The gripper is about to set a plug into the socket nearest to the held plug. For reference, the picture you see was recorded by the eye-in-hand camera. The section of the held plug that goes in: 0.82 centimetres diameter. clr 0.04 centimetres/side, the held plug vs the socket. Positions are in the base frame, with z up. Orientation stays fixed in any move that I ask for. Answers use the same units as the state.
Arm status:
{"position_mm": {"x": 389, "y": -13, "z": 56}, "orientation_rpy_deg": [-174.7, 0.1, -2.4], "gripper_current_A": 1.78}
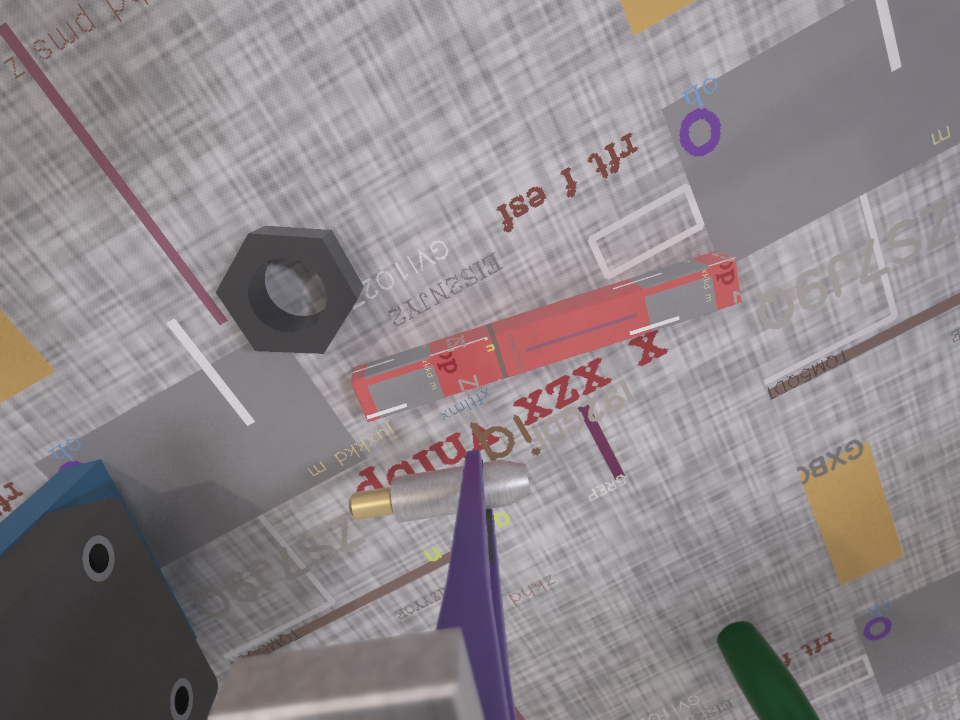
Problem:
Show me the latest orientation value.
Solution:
[-174.7, 0.1, -2.4]
